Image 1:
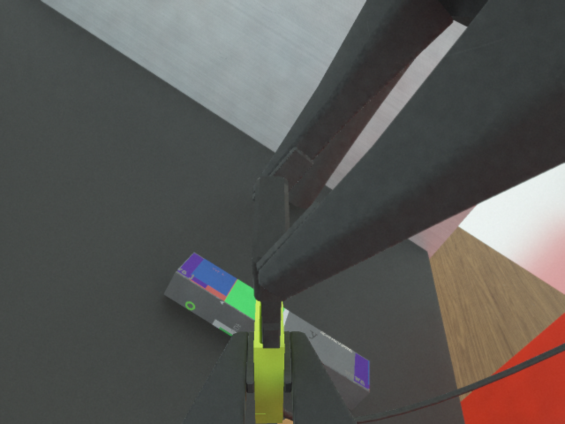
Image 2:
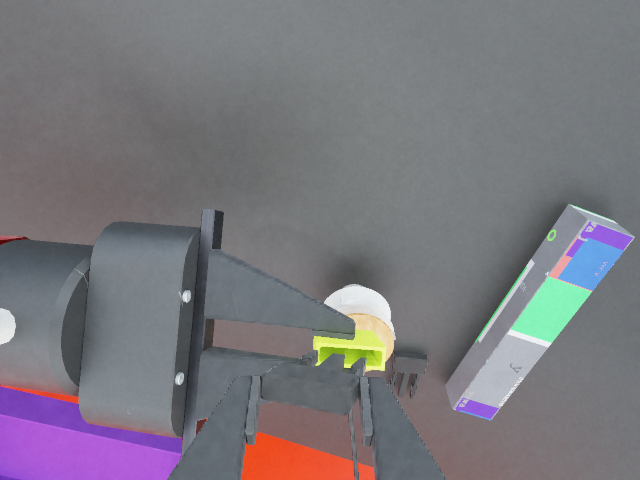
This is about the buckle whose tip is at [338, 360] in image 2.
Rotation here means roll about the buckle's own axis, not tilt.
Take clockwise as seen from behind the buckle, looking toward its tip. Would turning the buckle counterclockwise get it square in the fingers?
yes

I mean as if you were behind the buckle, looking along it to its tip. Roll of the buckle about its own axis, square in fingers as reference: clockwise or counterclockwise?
clockwise

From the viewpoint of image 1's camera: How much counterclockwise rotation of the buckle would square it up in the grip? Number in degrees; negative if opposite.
5

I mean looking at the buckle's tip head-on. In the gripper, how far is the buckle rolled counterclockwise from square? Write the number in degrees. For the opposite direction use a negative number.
5
